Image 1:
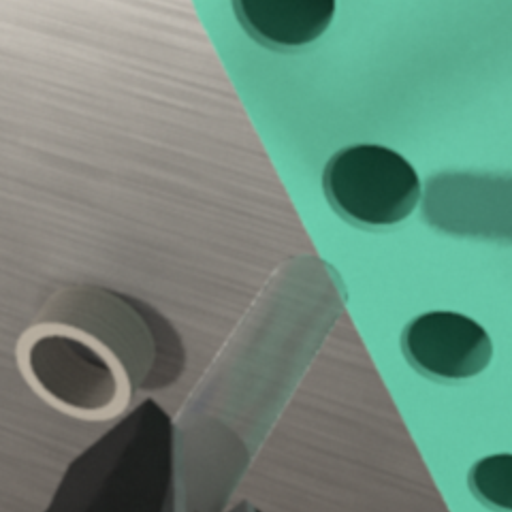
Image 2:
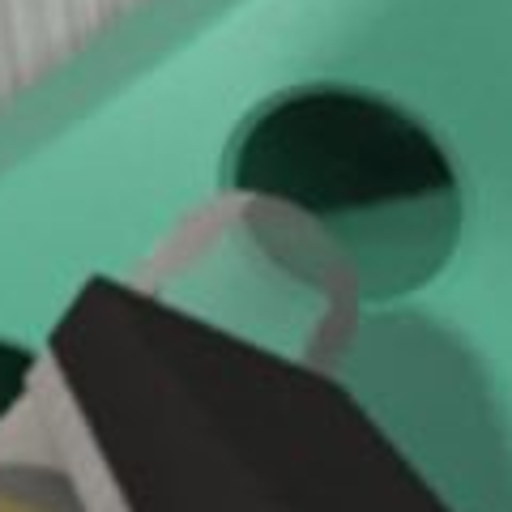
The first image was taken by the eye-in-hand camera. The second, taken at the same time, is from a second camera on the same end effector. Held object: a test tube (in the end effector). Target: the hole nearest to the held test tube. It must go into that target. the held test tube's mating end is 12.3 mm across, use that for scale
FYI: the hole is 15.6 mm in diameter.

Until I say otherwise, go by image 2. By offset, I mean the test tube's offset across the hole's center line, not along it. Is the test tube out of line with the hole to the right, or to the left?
left

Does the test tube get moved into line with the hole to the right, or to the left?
right

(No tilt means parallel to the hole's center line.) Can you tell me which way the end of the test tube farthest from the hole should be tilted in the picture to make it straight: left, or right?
Right

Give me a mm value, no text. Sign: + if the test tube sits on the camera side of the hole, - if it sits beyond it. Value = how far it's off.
0.8

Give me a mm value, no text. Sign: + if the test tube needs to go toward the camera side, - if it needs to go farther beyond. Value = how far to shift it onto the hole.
-0.8
